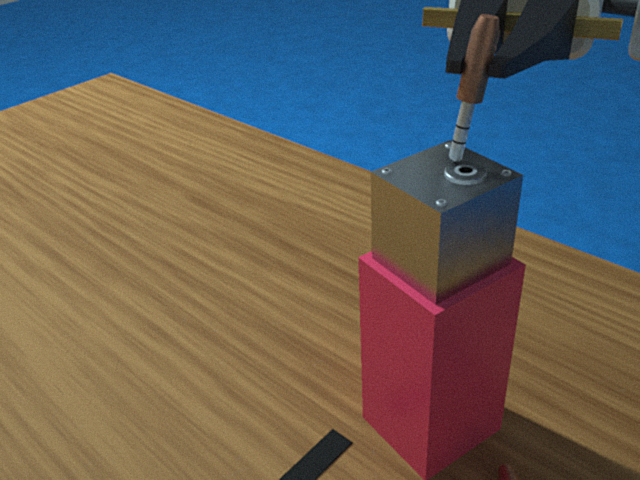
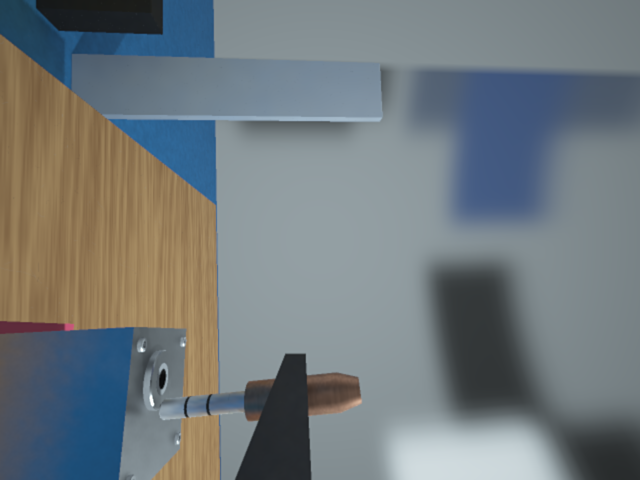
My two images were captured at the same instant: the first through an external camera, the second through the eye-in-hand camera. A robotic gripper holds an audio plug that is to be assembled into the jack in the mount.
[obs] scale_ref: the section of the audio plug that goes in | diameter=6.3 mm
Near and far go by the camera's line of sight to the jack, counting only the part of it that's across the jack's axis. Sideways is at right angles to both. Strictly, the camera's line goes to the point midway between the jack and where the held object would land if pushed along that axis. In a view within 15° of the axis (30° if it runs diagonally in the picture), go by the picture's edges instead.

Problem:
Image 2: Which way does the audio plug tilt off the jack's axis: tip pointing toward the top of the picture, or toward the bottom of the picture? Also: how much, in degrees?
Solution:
down, 1°
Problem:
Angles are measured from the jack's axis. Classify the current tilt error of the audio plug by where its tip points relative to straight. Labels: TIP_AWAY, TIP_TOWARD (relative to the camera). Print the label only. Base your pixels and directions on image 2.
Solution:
TIP_AWAY
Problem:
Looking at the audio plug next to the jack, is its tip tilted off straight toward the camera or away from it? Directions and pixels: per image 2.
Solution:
Its tip is tilted off away from the camera.
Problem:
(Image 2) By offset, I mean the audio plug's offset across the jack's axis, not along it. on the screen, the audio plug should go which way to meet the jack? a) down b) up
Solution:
b
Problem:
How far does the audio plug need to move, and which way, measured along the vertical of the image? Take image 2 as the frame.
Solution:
9.5 mm toward the top
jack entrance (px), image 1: [465, 170]
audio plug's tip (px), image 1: [454, 159]
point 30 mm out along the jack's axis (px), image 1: [470, 110]
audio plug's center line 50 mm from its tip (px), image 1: [479, 55]
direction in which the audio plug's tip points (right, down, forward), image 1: [-0.12, 0.85, 0.51]
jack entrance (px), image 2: [162, 379]
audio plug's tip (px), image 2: [162, 409]
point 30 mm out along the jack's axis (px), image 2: [249, 372]
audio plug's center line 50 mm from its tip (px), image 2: [309, 395]
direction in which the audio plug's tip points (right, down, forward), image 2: [-0.99, 0.12, 0.05]
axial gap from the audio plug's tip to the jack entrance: 1.4 mm
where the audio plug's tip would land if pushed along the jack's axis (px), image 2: [158, 409]
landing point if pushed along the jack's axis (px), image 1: [454, 161]
